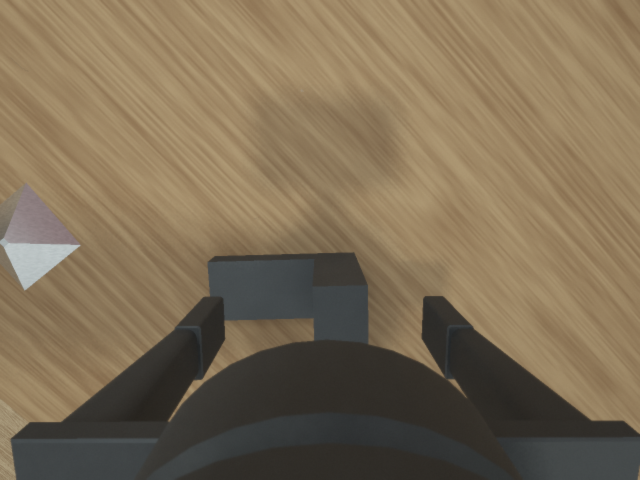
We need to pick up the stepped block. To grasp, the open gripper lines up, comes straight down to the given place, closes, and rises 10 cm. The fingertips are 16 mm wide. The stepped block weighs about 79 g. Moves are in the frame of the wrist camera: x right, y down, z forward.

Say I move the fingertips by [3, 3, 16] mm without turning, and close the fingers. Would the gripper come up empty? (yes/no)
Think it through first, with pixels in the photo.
Open fingertips: [239, 317] and [418, 317]
Their height above the table: 64 mm
Way in: clear.
The fingers overlap it by 7 mm from their tips.
Width at the pads: 22 mm
Once gripped, the pads press on it head-on.
Weight: about 79 g
Center of mass: [308, 294], 15 mm horizontally from the middle of where it's gripped
The pads can hold that.
Answer: no

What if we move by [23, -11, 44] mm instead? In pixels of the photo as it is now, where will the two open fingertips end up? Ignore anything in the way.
[289, 280] and [444, 279]
